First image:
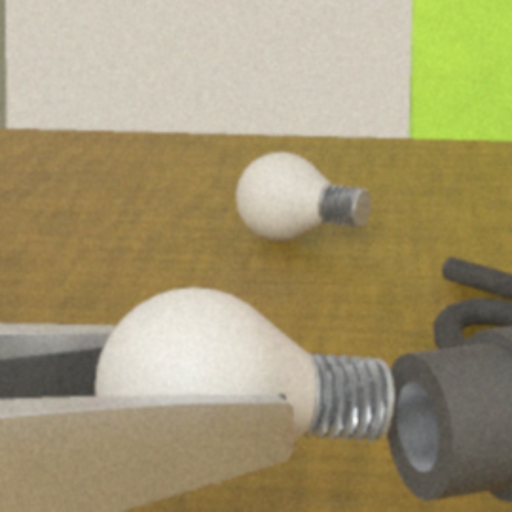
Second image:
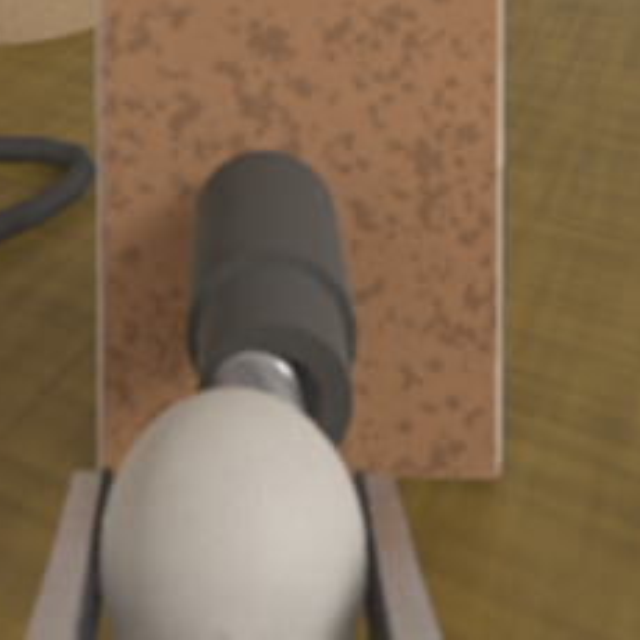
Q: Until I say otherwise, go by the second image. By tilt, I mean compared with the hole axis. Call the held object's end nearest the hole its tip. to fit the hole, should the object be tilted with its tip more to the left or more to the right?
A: left
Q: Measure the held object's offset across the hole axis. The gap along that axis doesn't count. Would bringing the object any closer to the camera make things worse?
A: Yes
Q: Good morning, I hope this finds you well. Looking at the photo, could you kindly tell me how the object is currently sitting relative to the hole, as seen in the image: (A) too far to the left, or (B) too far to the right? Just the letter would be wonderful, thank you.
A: A
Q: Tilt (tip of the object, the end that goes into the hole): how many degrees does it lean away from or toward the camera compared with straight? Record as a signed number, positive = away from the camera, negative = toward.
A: 10°
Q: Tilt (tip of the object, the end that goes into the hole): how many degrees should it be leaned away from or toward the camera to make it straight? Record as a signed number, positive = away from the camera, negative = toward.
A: -10°
